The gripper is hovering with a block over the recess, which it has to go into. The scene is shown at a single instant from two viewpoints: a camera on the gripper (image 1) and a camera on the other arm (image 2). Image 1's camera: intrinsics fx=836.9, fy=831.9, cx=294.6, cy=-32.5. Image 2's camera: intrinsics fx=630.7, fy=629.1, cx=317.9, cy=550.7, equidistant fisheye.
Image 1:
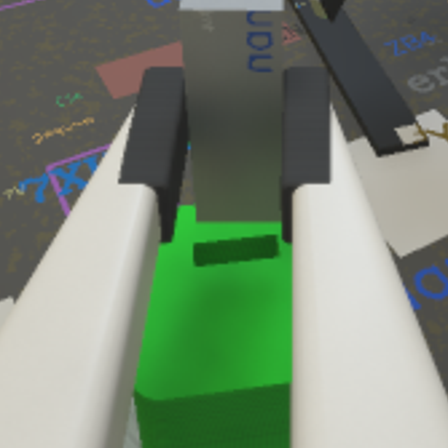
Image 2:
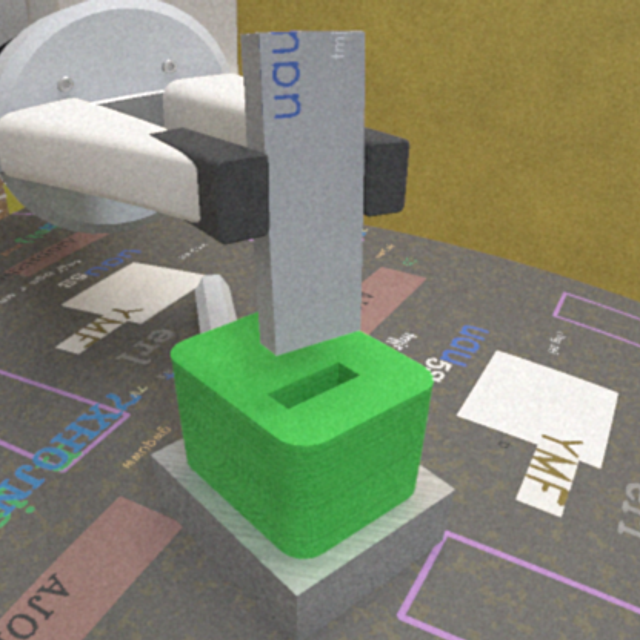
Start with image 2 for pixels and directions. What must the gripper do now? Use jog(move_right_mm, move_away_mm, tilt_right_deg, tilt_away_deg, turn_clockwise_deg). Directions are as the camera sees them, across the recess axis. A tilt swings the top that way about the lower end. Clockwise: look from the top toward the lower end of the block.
jog(0.9, 1.0, 2, -2, -8)
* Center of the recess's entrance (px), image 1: (236, 250)
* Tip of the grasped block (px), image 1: (240, 211)
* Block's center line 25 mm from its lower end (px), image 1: (237, 133)
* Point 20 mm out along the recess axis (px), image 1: (233, 189)
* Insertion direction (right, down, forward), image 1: [0.00, 0.87, 0.50]
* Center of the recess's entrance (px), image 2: (314, 384)
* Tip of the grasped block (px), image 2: (311, 336)
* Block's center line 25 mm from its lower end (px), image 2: (308, 218)
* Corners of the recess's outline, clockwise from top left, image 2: (266, 394), (338, 362), (360, 375), (288, 409)
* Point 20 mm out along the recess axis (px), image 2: (316, 301)
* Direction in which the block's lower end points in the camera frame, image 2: [0.02, 0.69, 0.73]
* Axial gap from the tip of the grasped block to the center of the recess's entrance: 12.4 mm
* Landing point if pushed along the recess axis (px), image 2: (310, 386)
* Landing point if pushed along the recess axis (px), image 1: (241, 249)
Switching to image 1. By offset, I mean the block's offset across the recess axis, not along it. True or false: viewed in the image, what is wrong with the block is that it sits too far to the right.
True
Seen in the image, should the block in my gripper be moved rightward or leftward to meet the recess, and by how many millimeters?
Leftward, 1.3 mm
